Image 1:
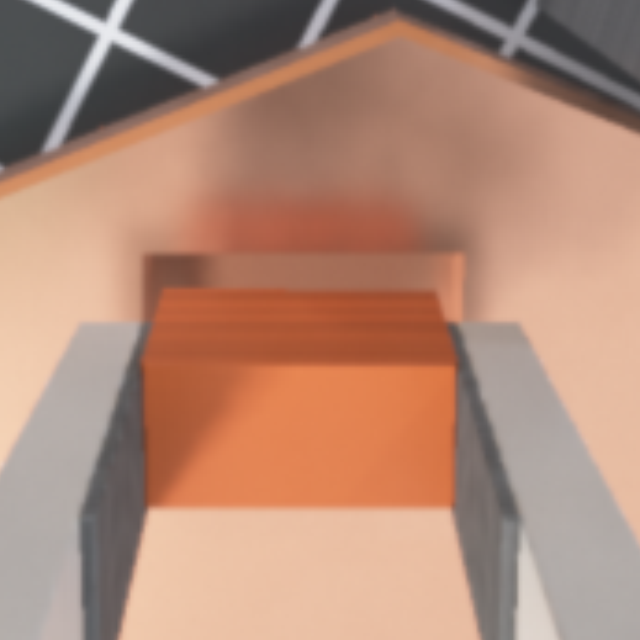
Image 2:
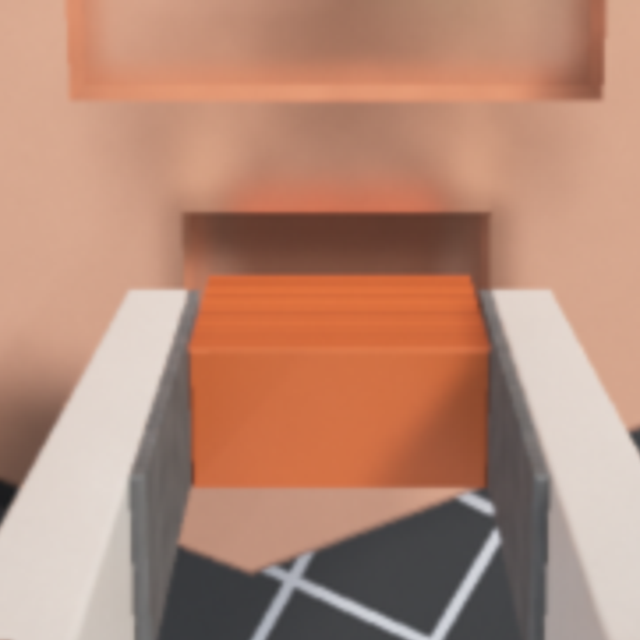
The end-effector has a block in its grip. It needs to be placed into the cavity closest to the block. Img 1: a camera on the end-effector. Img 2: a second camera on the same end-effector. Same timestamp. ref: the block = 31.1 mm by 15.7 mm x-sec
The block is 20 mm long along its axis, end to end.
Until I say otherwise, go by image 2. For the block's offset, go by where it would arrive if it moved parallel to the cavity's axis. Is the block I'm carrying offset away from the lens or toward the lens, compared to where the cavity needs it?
It's offset away from the lens.
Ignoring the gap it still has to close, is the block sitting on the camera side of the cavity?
No
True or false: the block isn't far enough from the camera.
False
